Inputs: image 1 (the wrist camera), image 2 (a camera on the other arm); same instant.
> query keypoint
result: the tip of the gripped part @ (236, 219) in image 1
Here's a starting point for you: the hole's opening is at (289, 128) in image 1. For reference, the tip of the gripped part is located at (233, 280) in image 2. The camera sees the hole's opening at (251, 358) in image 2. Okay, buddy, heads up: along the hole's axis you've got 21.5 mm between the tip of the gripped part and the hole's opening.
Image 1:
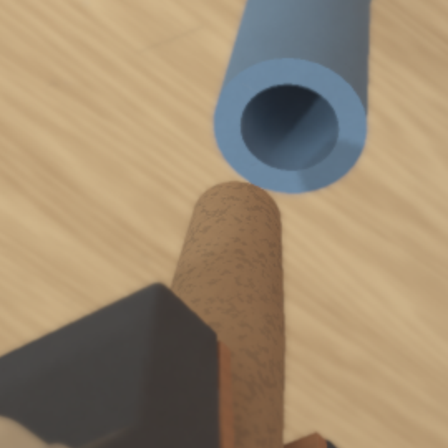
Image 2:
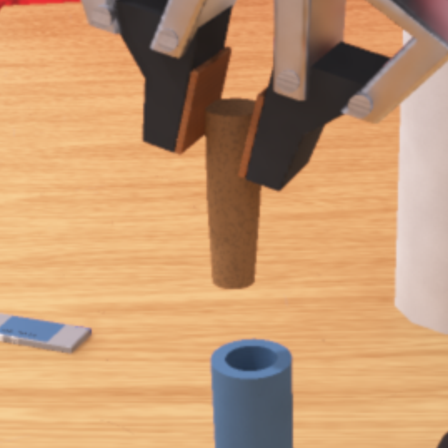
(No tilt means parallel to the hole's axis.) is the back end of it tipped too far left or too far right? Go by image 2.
right

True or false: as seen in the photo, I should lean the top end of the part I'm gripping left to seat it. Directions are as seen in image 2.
True

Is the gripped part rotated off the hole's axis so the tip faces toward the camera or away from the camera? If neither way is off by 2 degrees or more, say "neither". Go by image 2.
neither

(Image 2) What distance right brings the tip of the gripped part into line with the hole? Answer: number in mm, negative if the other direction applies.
3.4

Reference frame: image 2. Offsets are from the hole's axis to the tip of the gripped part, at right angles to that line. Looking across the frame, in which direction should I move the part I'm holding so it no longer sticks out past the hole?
To the right.

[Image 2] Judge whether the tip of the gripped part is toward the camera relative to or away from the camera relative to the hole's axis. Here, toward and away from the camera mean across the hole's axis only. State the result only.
toward

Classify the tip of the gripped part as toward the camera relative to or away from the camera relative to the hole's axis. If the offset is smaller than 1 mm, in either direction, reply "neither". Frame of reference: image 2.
toward
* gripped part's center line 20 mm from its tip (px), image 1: (221, 338)
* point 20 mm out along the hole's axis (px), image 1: (275, 215)
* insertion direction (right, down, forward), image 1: [0.16, -0.47, 0.87]
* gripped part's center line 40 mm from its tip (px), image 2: (234, 108)
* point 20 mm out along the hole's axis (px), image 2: (248, 281)
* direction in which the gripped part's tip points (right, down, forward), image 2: [0.03, 0.87, 0.49]
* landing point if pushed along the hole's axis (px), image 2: (236, 363)
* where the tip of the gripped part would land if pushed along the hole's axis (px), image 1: (256, 125)

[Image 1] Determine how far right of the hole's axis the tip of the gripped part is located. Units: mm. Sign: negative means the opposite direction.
-4.0
